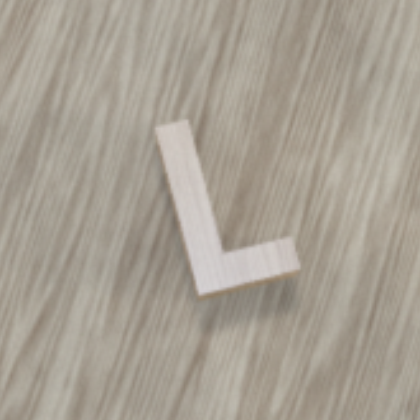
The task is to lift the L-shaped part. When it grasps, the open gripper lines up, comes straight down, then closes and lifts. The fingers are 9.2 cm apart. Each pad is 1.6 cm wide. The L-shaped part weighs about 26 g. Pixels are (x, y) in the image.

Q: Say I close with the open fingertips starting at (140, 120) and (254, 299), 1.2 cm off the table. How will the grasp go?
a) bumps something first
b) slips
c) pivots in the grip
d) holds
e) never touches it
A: d
